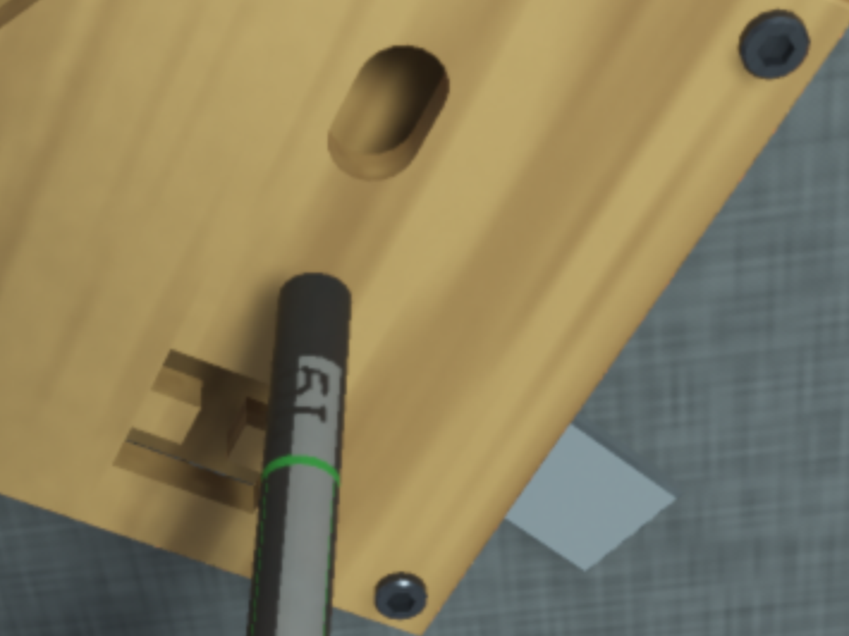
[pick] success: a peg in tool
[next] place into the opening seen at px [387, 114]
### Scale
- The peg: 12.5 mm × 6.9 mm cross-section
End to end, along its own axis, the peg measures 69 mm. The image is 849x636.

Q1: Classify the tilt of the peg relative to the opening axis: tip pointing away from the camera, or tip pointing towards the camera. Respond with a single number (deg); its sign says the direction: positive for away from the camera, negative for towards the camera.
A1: -9

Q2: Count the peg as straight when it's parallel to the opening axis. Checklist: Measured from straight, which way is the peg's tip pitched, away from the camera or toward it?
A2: The tip is pitched 9° toward the camera.

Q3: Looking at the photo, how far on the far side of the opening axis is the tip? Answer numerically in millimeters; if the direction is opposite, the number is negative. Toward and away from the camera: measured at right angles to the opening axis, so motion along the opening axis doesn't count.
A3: 16

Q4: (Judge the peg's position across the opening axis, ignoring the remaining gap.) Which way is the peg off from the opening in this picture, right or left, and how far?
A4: Left, 8 mm

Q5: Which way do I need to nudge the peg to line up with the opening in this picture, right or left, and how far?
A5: Right, 8 mm

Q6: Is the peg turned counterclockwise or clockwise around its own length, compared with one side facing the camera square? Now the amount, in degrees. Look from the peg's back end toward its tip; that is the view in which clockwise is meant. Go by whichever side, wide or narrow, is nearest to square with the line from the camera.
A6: counterclockwise, 1°

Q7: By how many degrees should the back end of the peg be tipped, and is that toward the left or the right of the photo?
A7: 4°, toward the right.

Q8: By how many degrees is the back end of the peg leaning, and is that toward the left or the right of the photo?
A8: 4°, toward the left.

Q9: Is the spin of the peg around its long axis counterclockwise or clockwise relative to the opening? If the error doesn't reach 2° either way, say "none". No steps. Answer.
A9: counterclockwise

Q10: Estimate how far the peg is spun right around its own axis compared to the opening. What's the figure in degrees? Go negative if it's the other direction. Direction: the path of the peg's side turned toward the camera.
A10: -23

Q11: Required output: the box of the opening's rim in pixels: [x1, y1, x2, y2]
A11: [327, 45, 448, 180]

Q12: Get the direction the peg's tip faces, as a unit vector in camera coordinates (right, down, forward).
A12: [0.09, -0.81, 0.58]

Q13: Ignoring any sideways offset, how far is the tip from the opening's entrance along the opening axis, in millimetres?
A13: 9 mm

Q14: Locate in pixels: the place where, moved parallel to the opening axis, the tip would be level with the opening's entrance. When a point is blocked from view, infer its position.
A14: [313, 265]

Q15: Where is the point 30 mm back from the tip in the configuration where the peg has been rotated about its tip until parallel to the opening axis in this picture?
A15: [317, 524]
